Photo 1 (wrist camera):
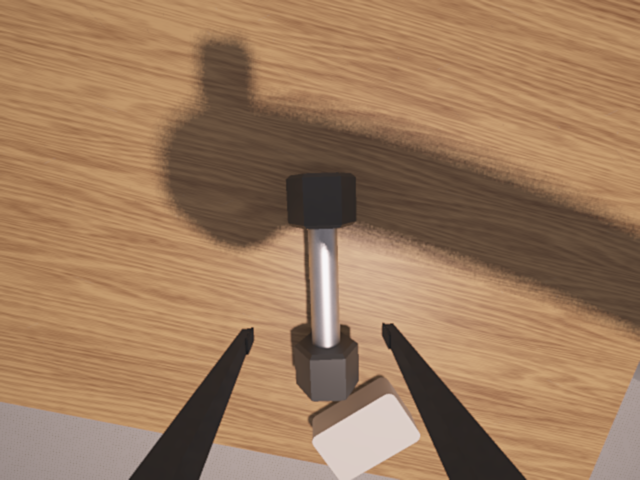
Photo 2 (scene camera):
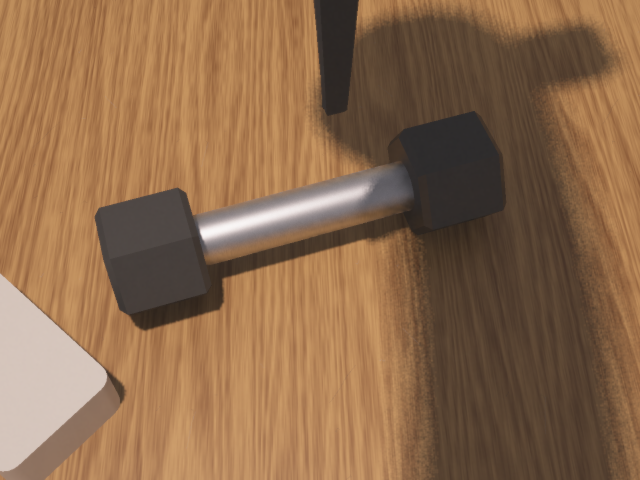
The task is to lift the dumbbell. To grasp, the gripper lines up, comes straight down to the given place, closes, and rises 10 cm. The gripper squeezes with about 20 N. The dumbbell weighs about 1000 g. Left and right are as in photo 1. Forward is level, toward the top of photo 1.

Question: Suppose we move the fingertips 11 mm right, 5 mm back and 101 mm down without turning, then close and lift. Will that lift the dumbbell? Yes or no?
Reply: Yes

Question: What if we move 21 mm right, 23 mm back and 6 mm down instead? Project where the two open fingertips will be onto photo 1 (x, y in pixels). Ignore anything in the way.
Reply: [296, 368] and [416, 364]

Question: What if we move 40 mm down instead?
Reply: [266, 305] and [368, 302]

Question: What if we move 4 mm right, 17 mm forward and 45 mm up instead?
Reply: [240, 346] and [420, 340]

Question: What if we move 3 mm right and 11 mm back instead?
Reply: [261, 352] and [387, 348]

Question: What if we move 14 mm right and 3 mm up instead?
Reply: [280, 335] and [409, 331]

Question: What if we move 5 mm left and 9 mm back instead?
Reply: [245, 349] and [371, 344]

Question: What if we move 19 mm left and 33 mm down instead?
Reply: [233, 309] and [339, 306]

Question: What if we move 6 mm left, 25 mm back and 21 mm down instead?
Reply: [251, 358] and [362, 354]
